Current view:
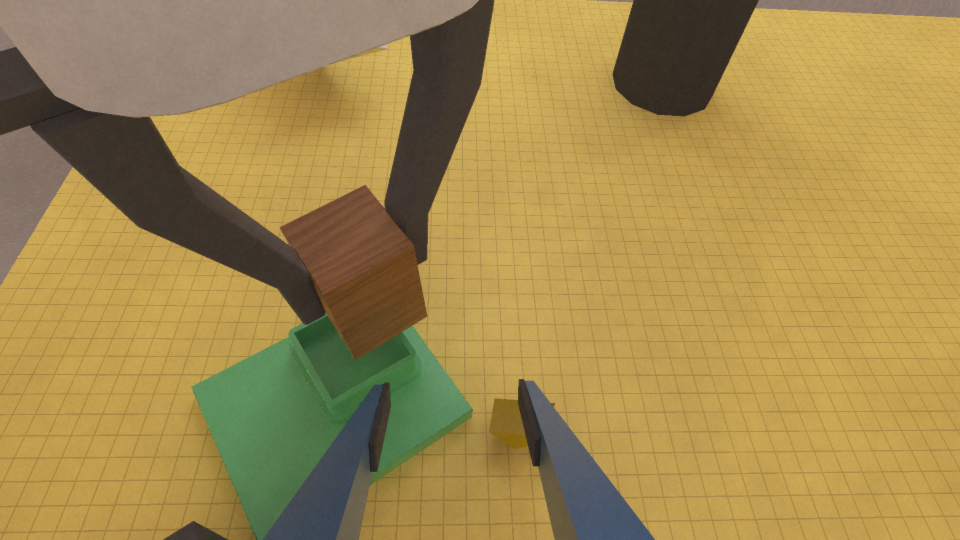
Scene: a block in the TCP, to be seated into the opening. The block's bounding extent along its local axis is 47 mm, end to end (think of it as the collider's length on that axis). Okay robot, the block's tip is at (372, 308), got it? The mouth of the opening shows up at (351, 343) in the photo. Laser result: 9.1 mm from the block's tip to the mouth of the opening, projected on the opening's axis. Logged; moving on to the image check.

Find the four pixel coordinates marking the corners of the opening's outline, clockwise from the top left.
(293, 332), (369, 294), (410, 353), (332, 399)
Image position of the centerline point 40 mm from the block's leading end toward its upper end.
(350, 249)
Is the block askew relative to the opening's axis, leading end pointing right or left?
Right
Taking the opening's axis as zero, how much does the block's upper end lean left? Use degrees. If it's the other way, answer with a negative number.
4.6
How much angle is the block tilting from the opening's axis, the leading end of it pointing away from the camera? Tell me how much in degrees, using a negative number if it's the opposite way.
1.4
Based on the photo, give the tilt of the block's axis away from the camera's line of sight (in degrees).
31.1 deg
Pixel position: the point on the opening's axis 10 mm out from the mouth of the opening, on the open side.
(348, 330)
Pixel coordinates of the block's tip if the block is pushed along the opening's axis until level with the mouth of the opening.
(374, 320)
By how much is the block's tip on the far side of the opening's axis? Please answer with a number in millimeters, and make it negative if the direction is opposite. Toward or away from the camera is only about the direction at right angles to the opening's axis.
7.5
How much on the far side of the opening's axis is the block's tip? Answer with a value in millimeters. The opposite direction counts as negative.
7.5
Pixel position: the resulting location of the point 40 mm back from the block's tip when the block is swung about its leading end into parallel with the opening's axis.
(359, 244)
